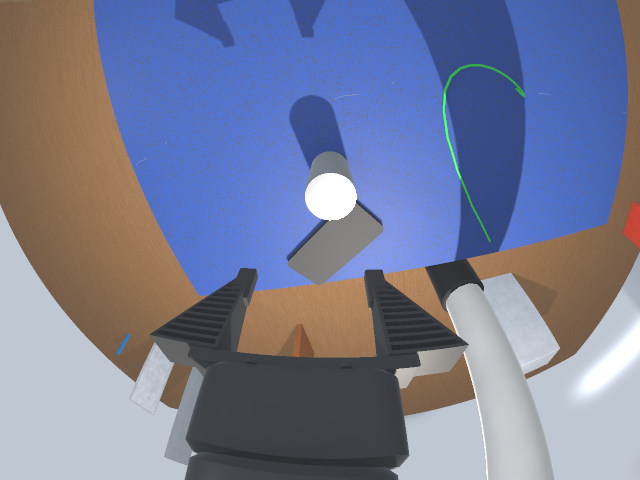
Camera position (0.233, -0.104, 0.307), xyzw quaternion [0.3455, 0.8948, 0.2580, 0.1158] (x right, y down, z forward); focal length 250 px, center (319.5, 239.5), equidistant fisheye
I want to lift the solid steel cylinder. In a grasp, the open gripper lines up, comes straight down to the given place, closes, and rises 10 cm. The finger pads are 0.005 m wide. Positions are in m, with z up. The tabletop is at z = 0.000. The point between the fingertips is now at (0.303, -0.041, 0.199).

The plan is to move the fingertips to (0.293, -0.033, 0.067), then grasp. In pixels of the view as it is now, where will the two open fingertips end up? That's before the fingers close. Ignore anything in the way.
(300, 188) and (360, 189)

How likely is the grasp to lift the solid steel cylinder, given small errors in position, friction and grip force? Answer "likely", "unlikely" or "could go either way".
likely

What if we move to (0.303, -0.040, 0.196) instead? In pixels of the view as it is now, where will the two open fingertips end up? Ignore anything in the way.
(259, 271) and (364, 272)

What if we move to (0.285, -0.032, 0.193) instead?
(291, 260) and (396, 260)
